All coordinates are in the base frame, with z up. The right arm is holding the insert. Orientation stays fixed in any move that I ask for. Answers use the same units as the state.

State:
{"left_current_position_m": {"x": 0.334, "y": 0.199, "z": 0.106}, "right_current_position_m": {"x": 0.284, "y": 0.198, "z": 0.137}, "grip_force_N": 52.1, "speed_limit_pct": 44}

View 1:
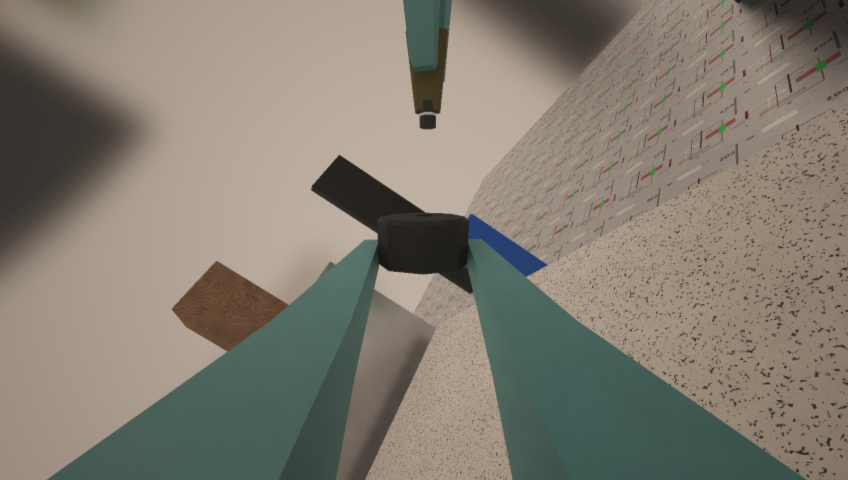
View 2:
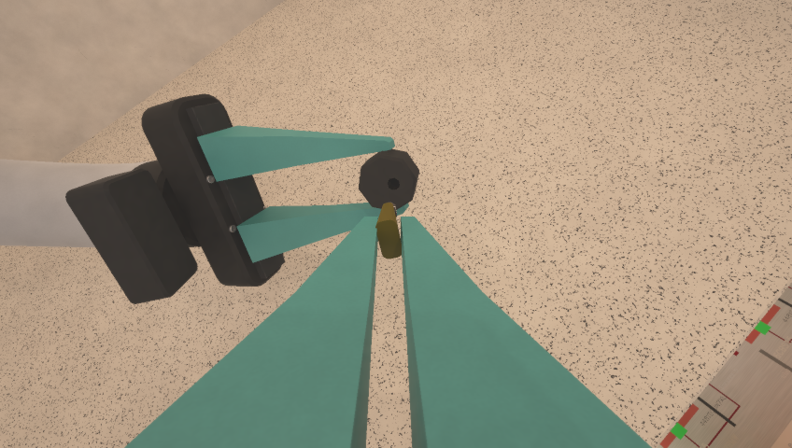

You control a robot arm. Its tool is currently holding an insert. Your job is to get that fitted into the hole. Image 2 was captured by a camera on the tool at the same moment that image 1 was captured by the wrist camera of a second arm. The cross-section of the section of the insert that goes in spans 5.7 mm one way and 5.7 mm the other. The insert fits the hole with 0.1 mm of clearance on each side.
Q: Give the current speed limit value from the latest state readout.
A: 44%

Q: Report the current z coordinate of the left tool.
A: 0.106 m

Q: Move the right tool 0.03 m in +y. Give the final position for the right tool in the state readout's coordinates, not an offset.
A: {"x": 0.284, "y": 0.228, "z": 0.137}
